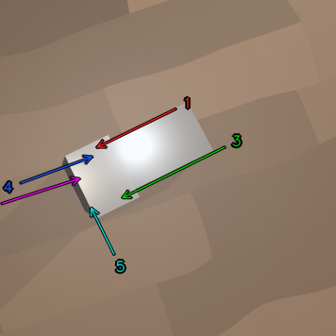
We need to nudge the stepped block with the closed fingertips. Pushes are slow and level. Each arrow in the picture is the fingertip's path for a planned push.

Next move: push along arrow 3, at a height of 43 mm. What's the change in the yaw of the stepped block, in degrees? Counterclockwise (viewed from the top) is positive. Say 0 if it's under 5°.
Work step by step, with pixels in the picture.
The push goes from (224, 147) to (122, 197).
In the picture, it goes mostly left.
The center of mass is at (119, 165). Projected to the push's height, it's at (129, 162).
The push's line passes below the center of mass.
Pushing left, below the center of mass, turns it clockwise.
Answer: -6
